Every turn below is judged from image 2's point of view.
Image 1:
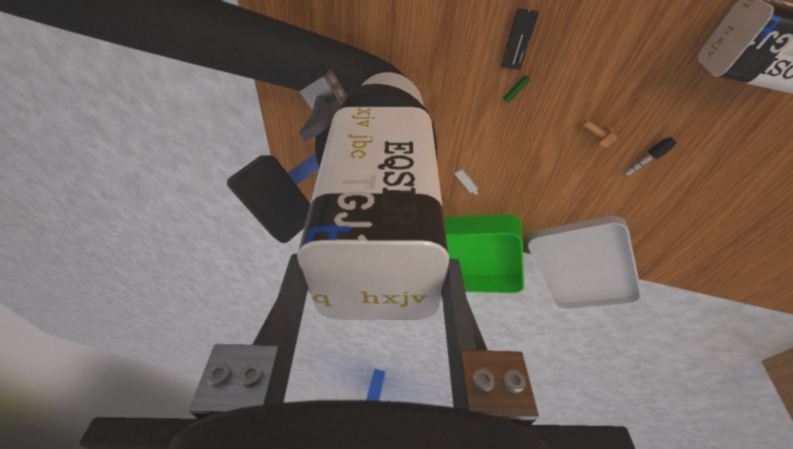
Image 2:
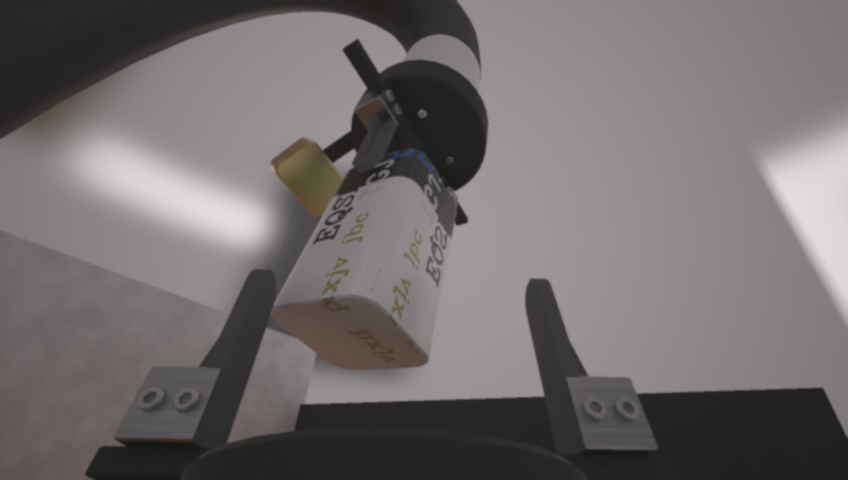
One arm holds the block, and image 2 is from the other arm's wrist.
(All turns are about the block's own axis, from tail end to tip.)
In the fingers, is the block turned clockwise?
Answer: yes
